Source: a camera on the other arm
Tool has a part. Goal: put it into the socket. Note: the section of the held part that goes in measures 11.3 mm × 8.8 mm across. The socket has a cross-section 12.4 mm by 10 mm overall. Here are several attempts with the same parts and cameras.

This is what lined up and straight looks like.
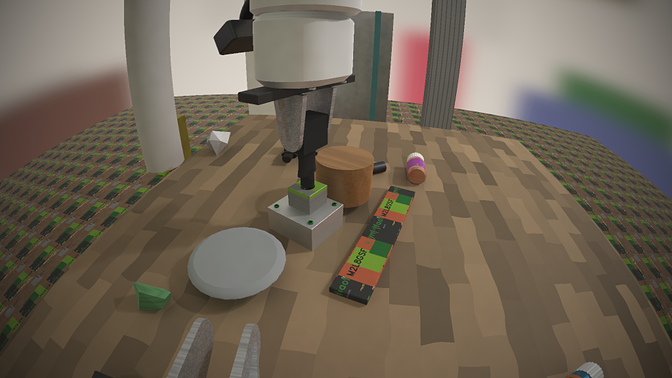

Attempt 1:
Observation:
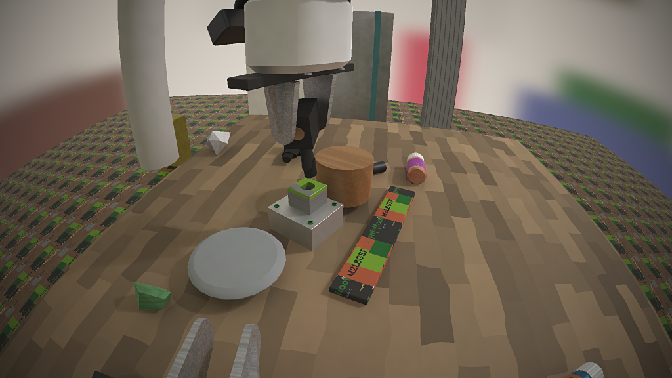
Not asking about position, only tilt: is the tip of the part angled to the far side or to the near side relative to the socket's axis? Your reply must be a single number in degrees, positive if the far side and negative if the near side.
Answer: 10.9

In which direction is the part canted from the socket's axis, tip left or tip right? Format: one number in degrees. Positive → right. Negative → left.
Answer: 6.6

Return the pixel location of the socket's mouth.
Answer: [307, 186]

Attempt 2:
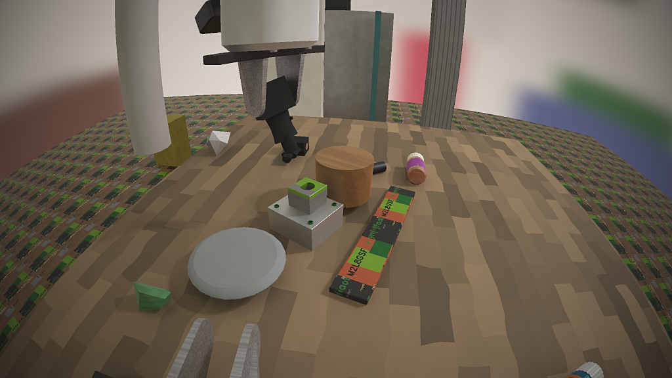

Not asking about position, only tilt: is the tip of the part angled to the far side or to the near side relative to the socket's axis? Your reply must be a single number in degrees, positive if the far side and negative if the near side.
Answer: -6.6

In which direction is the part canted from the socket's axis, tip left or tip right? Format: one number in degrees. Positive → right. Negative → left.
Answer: 19.8

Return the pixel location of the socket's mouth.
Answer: [307, 186]

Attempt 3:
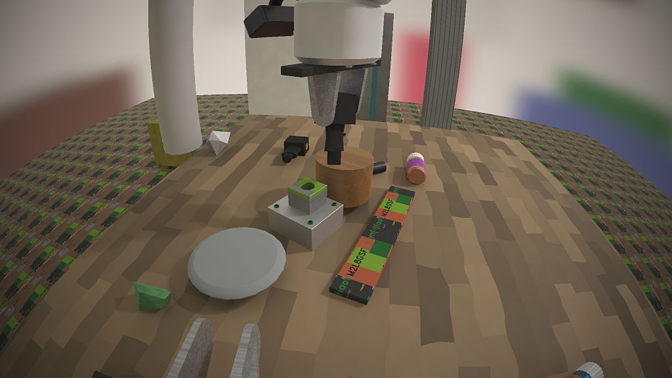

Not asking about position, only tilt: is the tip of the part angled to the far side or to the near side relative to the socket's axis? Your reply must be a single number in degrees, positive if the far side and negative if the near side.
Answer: -18.3

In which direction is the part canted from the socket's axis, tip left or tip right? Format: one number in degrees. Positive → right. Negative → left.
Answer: -0.9

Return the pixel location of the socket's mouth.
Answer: [307, 186]

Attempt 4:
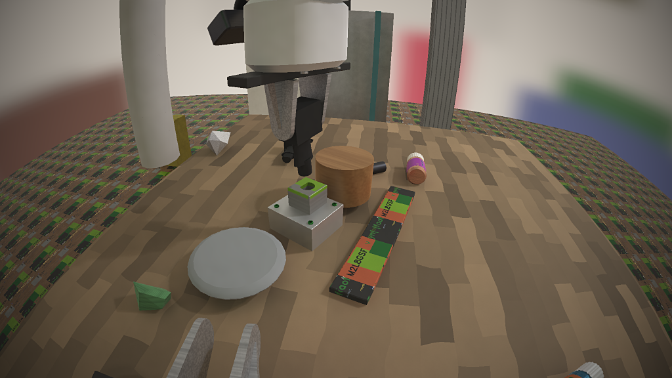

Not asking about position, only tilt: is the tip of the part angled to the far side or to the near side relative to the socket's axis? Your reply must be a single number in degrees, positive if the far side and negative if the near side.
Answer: 5.7

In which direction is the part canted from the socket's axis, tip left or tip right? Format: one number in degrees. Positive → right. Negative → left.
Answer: 4.4

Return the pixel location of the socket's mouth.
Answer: [307, 186]

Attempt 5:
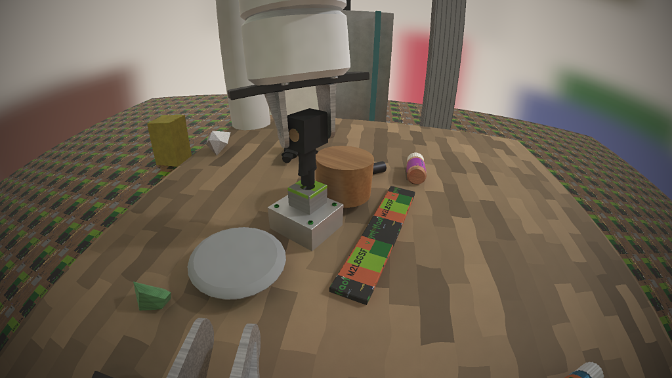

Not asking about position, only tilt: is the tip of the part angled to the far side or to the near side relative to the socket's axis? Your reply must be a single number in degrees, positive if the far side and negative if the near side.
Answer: 0.0

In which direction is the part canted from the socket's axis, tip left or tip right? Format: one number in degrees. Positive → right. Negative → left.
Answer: 0.0

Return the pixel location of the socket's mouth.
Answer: [307, 186]

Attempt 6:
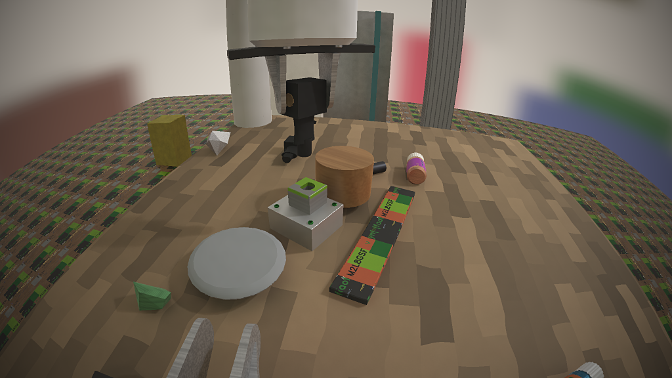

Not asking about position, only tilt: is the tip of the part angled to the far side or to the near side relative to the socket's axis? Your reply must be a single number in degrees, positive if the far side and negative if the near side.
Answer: -0.8

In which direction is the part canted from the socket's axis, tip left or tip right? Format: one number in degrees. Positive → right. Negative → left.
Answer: -0.8

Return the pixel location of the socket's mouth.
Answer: [307, 186]

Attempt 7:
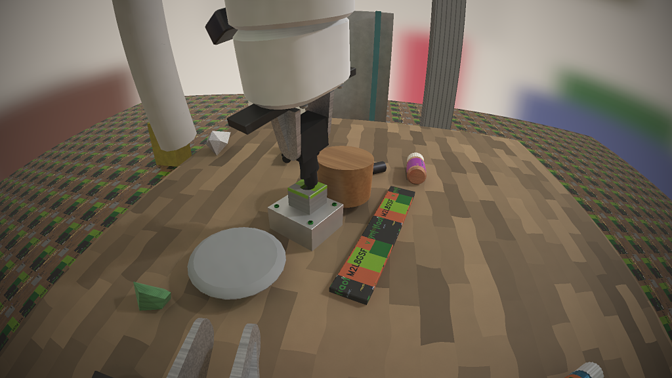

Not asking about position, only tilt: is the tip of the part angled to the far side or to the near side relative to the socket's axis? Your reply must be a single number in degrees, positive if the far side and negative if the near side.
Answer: 12.6

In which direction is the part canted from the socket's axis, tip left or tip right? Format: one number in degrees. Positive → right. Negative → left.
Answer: 4.8

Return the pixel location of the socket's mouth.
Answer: [307, 186]
